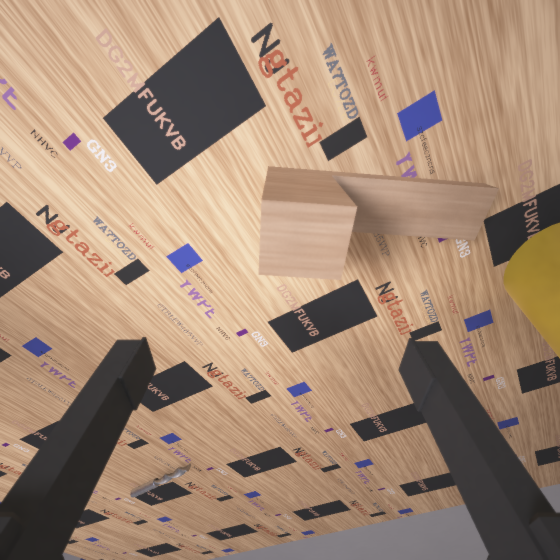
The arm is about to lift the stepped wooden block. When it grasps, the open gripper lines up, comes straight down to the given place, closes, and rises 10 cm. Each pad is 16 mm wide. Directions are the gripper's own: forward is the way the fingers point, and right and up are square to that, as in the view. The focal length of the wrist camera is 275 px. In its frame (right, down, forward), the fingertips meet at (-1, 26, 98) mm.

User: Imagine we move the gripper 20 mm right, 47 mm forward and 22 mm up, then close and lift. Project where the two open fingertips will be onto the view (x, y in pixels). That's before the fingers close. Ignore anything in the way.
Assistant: (225, 241) and (419, 242)

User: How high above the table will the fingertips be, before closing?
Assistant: 42 mm

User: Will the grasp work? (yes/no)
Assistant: yes

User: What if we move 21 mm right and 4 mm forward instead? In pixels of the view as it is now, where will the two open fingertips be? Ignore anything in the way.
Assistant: (212, 346) and (455, 347)

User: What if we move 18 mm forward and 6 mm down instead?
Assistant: (172, 330) and (383, 331)

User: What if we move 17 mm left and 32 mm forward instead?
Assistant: (142, 299) and (338, 300)
